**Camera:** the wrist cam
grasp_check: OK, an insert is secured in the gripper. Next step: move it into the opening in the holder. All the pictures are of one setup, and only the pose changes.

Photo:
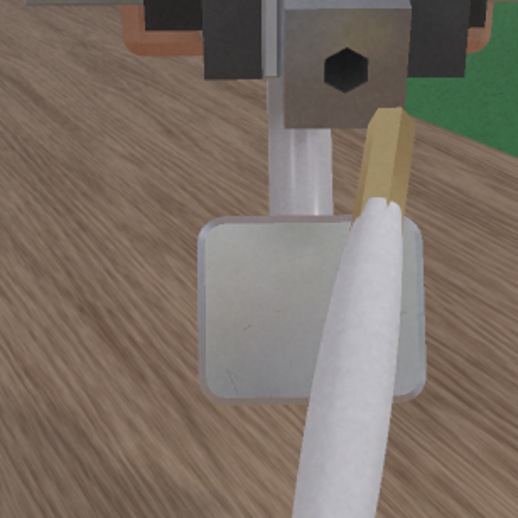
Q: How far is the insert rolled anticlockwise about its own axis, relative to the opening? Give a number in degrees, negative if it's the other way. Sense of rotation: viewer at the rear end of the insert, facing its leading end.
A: -20
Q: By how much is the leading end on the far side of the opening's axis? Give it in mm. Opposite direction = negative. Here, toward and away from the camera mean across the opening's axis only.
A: 1.7
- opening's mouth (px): (346, 70)
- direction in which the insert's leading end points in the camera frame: [0.18, -0.74, 0.65]

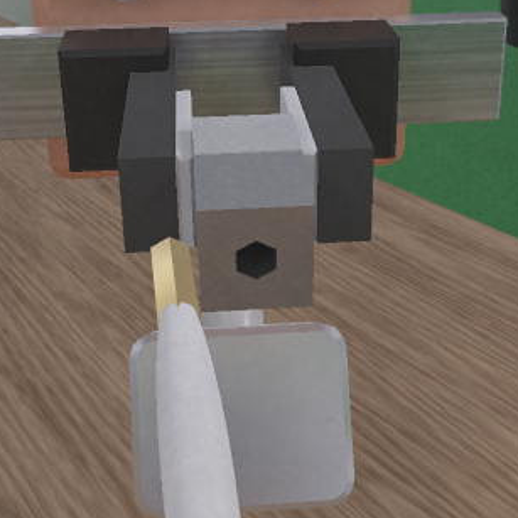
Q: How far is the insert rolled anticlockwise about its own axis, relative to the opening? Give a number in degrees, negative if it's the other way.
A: 0
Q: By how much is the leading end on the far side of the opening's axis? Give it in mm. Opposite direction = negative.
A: -3.5
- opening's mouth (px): (256, 260)
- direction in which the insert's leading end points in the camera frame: [-0.16, -0.50, 0.85]
